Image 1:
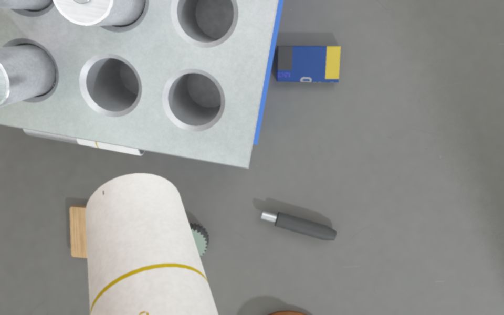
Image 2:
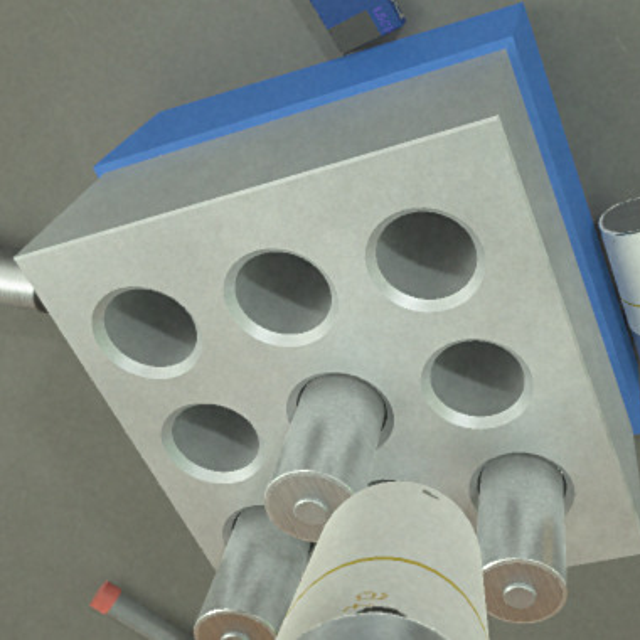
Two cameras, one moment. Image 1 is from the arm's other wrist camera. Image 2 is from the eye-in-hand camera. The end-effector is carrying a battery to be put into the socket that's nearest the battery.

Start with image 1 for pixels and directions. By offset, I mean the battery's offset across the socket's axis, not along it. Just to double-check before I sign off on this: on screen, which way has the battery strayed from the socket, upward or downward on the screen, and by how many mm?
Downward, 8.8 mm
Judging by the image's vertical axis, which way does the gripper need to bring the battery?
Up
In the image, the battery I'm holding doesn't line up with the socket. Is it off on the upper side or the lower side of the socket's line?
lower
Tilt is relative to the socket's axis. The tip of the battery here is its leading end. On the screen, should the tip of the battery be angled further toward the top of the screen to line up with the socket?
No
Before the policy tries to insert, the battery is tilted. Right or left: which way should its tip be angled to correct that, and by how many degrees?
Right, 23 degrees
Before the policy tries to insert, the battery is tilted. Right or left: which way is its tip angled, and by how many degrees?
Left, 23 degrees
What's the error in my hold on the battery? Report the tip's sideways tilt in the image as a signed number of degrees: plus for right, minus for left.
-23°
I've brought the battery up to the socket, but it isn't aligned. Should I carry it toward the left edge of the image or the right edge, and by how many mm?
The left edge, 2.4 mm
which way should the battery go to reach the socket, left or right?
left
